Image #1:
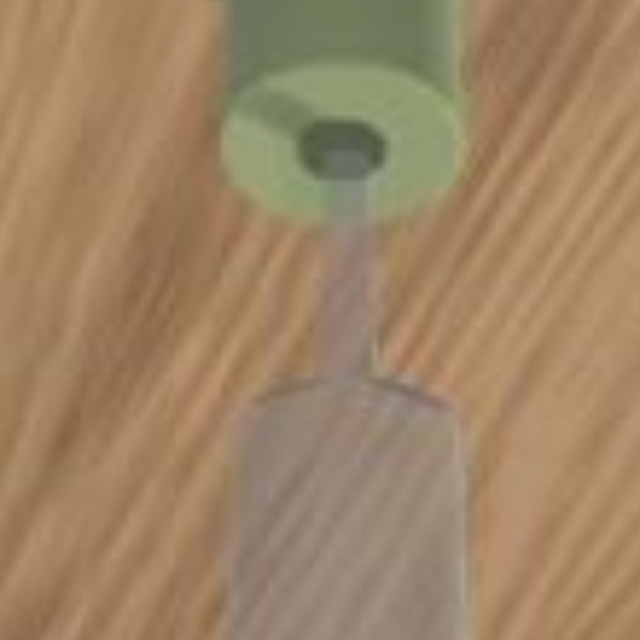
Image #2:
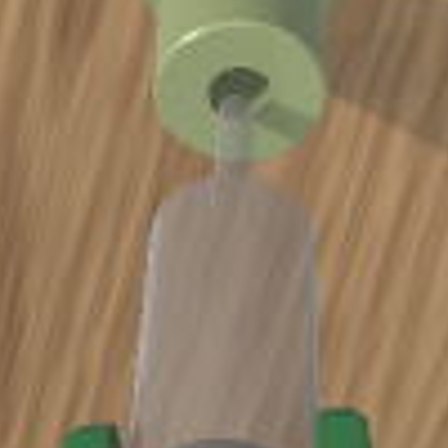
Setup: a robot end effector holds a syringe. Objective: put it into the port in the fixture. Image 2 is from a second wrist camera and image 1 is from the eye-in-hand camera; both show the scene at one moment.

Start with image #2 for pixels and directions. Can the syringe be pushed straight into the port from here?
No. Swing the syringe's back end 7° further from the camera, pivoting on its tip. Then push it straight in.
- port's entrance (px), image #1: (340, 150)
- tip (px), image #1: (346, 163)
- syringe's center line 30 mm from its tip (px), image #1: (346, 554)
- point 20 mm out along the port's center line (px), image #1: (339, 376)
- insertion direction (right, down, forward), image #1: [0.00, -0.64, 0.77]
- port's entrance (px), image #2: (240, 94)
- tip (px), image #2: (236, 109)
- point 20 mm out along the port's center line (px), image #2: (239, 234)
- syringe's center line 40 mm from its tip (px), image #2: (227, 389)
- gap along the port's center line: 2 mm
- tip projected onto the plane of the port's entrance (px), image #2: (236, 98)
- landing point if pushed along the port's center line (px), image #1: (346, 145)
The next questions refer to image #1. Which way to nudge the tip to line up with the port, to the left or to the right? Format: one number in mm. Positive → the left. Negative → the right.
0
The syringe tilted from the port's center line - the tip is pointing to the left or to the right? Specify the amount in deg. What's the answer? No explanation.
0°
